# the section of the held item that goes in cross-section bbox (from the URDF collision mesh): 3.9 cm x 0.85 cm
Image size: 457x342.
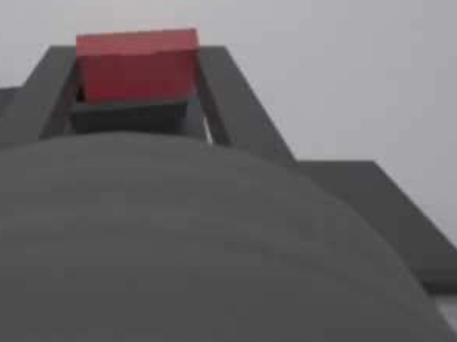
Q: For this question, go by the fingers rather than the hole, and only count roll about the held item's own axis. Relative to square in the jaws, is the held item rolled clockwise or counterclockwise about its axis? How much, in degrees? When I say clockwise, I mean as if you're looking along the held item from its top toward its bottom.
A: 5° counterclockwise
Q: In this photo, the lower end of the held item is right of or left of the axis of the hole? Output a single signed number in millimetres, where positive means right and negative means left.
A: 4.3
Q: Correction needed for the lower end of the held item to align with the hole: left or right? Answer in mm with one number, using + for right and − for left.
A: -4.3
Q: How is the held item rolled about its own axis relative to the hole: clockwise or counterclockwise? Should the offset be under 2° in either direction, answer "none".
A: none
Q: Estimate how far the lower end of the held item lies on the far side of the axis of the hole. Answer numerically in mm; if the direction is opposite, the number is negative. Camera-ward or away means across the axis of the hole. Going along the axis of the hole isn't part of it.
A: -4.6
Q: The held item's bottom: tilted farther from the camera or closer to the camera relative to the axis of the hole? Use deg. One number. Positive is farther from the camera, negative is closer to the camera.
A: -6
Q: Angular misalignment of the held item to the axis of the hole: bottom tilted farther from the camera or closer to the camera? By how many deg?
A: 6° closer
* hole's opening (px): (126, 88)
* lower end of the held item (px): (137, 88)
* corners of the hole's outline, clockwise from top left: (75, 82), (175, 73), (178, 94), (76, 103)
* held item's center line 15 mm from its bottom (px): (137, 64)
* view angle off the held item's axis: 34°
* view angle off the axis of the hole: 28°
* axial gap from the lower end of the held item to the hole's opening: 8.5 mm
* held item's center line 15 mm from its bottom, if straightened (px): (137, 67)
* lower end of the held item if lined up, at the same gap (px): (126, 77)
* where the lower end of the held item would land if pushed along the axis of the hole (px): (137, 98)
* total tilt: 6°
